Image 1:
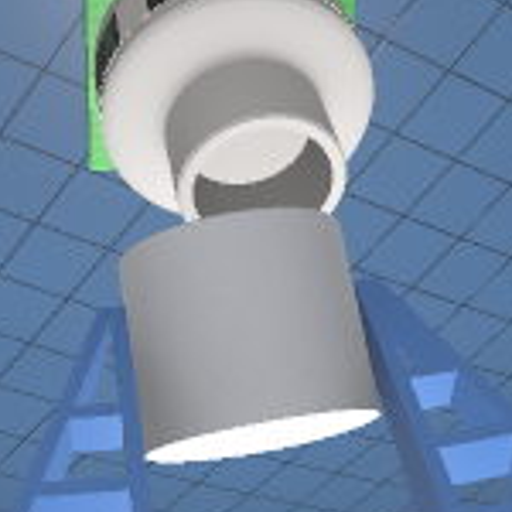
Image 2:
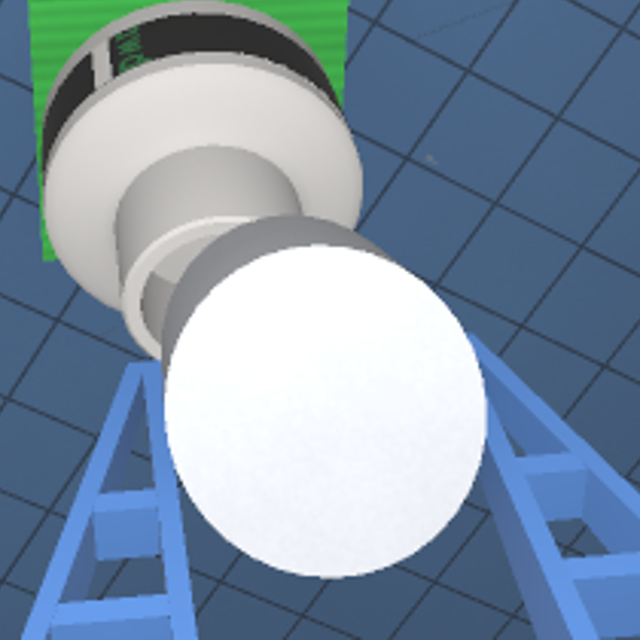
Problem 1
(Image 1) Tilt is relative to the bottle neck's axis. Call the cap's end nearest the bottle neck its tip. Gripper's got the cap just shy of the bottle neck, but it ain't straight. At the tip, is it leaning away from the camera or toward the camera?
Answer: Toward

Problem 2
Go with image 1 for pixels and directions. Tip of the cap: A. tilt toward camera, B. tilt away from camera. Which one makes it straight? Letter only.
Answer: B

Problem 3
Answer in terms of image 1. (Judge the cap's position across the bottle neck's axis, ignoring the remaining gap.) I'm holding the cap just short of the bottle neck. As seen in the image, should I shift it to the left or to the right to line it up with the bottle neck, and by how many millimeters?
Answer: To the right, 7 mm
